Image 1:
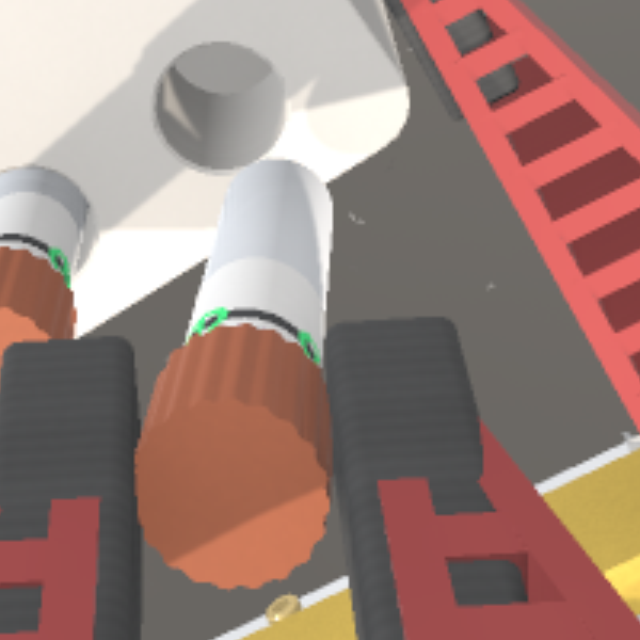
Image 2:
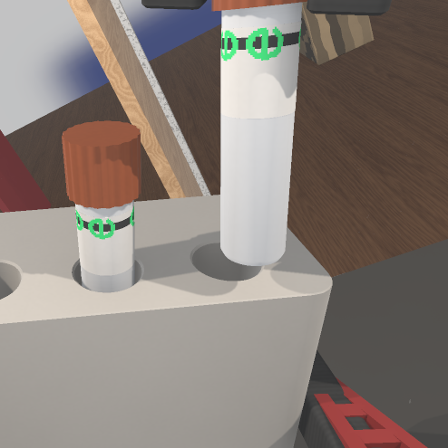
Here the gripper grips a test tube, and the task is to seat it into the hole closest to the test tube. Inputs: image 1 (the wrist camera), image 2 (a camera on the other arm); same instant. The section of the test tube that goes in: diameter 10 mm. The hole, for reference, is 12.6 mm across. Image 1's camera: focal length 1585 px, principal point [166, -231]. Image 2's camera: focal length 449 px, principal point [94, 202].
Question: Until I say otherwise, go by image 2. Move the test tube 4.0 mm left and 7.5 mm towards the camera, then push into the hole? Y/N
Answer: No. That move goes the wrong way. Tilt the test tube's rear end 4° right and 4° towards the camera, pivoting on its tip. Move the test tube 4.0 mm left and 7.5 mm away from the camera. Then guide it straight in.
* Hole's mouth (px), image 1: [221, 109]
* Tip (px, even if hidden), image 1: [278, 207]
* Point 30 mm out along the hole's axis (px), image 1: [215, 252]
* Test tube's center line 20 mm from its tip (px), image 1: [262, 302]
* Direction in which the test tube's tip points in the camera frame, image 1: [0.13, -0.10, 0.99]
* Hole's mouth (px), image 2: [226, 259]
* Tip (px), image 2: [251, 251]
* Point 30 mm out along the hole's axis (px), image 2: [242, 101]
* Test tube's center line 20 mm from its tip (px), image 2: [256, 132]
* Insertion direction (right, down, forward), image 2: [0.05, 0.88, 0.46]
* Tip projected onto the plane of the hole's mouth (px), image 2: [247, 286]
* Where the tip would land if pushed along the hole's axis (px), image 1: [277, 175]

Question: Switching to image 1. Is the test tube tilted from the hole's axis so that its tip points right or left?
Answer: Right

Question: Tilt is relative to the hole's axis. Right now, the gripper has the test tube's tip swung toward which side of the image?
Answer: Right

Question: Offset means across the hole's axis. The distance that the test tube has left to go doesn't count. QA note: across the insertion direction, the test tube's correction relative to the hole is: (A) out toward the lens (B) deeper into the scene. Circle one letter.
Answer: A

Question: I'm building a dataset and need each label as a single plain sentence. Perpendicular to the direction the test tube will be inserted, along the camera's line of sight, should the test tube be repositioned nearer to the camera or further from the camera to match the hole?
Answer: It should be repositioned nearer to the camera.
